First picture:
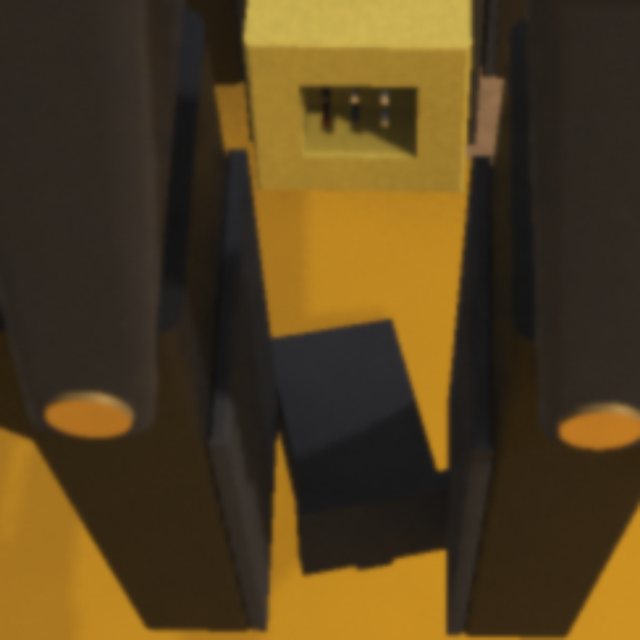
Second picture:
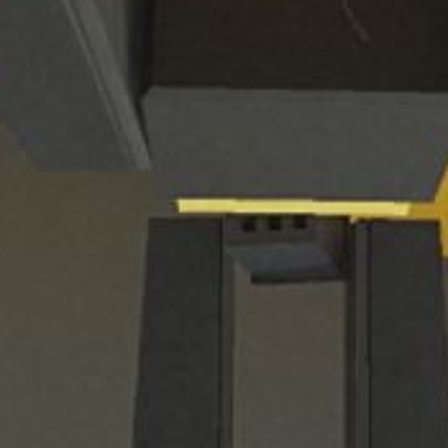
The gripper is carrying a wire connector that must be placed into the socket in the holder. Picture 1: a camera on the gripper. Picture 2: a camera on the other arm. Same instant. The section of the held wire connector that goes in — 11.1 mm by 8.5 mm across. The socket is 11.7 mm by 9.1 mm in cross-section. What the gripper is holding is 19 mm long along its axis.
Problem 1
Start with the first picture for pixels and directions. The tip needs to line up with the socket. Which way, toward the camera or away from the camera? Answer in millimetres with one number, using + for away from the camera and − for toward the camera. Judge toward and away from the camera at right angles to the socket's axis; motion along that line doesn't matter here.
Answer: +0.3
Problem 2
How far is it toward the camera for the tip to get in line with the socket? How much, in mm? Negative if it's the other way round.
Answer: -0.3
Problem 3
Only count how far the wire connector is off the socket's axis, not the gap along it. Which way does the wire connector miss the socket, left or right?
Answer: left
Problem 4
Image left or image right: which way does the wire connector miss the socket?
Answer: Image left
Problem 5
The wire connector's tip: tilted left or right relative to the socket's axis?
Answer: left
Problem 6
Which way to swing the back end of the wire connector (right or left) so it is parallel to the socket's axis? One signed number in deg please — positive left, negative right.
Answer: +14
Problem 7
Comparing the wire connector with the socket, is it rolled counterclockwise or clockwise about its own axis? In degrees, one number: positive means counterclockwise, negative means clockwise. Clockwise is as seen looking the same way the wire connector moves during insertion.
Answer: -1
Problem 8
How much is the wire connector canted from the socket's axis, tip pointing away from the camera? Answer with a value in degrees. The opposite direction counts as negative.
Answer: 0
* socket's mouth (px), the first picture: [359, 122]
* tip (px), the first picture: [329, 357]
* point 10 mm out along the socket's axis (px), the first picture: [356, 193]
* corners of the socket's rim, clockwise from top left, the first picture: [298, 85], [418, 86], [416, 158], [302, 156]
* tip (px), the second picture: [270, 211]
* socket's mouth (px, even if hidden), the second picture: [294, 119]
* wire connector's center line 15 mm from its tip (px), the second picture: [296, 241]
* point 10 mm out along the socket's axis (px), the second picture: [290, 151]
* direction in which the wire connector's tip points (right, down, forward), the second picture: [-0.18, -0.34, -0.92]
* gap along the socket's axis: 30.9 mm
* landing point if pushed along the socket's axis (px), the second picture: [276, 122]
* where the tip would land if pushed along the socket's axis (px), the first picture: [341, 119]
